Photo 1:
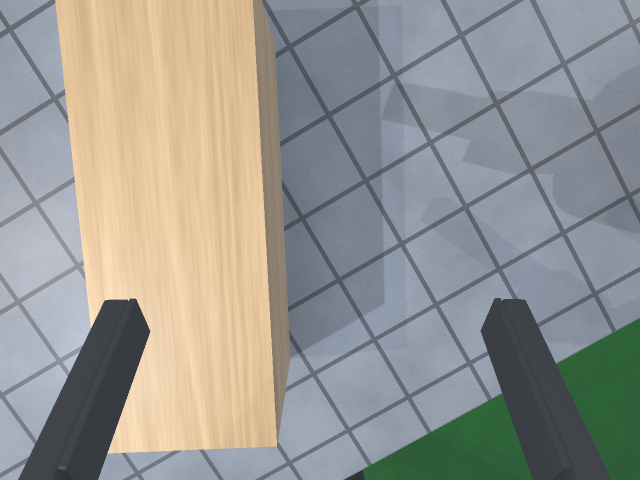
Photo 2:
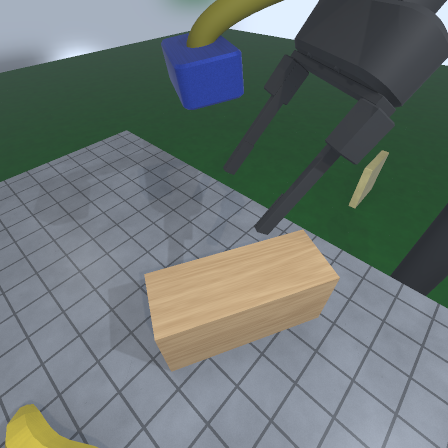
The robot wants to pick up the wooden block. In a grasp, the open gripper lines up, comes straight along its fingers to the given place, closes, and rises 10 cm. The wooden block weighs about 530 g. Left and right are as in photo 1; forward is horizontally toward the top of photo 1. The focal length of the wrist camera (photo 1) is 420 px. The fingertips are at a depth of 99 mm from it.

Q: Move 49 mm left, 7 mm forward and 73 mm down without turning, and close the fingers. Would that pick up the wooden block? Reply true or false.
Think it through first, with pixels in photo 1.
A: Open fingertips: [95, 245] and [295, 245]
Their height above the table: 58 mm
Way in: clear.
The fingers overlap it by 33 mm from their tips.
Width at the pads: 65 mm
Once gripped, the pads press on it head-on.
Weight: about 530 g
Center of mass: [203, 216]
The pads can hold that.
Answer: true
